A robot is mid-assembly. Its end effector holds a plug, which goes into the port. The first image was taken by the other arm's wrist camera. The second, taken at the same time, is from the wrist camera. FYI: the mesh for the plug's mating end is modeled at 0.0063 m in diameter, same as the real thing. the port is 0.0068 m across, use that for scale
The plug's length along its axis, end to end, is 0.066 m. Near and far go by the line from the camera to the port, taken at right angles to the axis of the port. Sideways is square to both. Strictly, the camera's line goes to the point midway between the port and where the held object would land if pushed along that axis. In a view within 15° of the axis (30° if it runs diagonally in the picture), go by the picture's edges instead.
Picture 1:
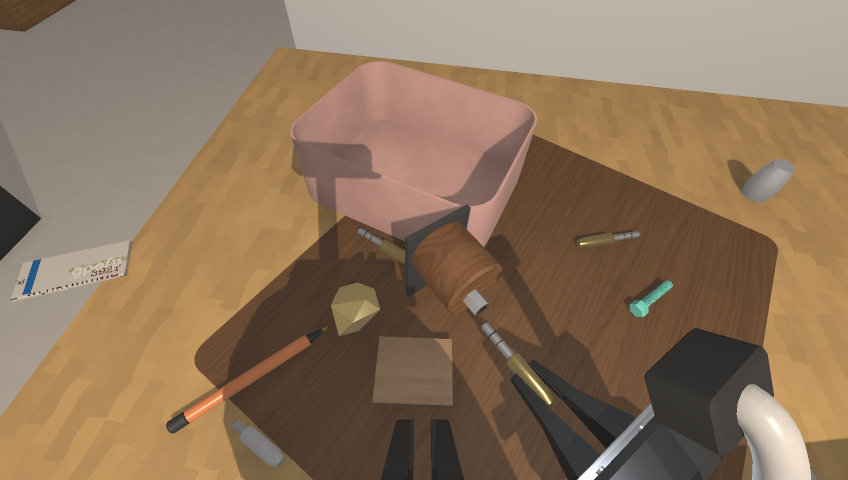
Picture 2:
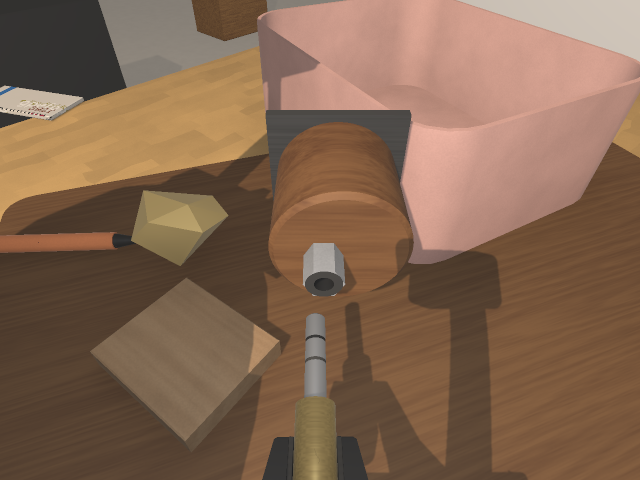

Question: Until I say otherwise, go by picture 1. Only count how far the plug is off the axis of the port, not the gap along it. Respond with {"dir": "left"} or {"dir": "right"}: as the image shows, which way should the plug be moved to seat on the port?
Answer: {"dir": "right"}
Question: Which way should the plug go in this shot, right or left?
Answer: It should go right.
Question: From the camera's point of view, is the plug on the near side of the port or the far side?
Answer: The far side.
